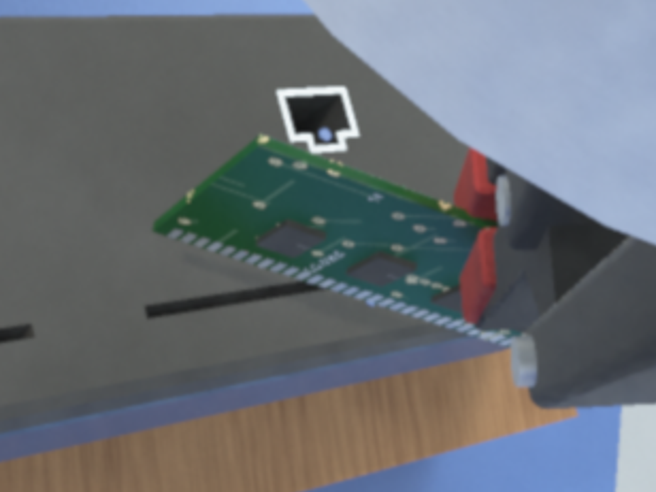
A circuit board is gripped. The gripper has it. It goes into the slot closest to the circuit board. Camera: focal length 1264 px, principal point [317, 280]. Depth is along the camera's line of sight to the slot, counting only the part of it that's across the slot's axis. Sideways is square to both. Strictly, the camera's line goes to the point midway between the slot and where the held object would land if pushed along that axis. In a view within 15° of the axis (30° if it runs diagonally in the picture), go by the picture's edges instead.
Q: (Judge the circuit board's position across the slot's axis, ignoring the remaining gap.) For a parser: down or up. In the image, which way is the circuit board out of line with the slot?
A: down
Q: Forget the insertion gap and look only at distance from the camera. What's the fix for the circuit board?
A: Move it away from the camera.
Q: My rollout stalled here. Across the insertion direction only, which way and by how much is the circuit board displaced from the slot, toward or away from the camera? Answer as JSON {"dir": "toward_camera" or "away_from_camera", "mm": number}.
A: {"dir": "toward_camera", "mm": 5.7}
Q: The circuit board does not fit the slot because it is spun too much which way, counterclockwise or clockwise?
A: clockwise
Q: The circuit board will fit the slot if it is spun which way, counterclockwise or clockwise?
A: counterclockwise
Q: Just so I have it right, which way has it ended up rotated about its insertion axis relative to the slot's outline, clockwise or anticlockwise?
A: Clockwise
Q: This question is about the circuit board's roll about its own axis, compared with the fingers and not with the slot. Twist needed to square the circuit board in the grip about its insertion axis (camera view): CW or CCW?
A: CCW
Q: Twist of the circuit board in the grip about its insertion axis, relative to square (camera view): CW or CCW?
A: CW
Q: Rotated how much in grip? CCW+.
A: -13°
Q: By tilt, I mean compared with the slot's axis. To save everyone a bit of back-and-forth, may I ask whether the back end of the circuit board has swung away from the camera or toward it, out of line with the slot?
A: Toward
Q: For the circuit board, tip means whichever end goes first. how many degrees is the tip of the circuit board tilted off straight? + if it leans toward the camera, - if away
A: -6°
